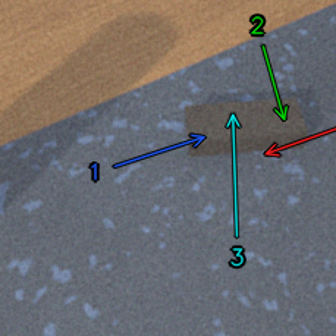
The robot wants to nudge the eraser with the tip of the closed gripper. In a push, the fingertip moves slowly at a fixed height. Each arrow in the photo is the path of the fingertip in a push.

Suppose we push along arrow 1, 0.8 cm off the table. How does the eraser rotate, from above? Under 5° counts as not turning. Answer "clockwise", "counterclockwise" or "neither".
neither
